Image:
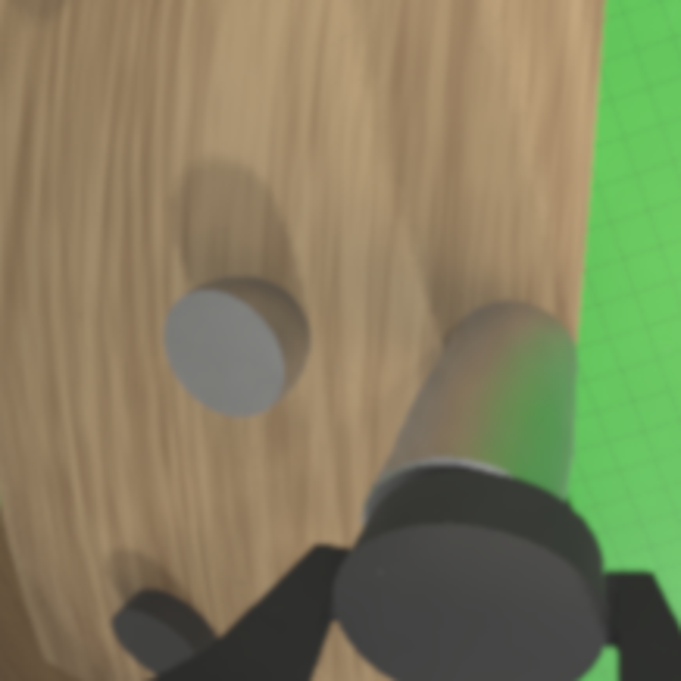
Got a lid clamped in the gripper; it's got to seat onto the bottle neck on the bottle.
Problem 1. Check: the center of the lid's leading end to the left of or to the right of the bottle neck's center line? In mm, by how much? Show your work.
Leading end at [481, 564], bottle neck at [458, 540]
Gap along the axis ≈ 7.2 mm
Pushed straight on, it lands at [486, 544]
Its miss has a component of 27.4 px to the right
Scale that way ≈ 5.24 px/mm
Offset = 27.4 / 5.24 = 5.2 mm
Final answer: right, 5.2 mm

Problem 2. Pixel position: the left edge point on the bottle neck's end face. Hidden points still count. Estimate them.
[364, 512]

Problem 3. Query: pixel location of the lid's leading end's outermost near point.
[506, 474]

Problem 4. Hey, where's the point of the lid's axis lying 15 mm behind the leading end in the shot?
[470, 610]

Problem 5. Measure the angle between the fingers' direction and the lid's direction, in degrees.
13°

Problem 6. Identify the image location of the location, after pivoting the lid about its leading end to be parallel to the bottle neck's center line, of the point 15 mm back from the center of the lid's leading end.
[469, 612]
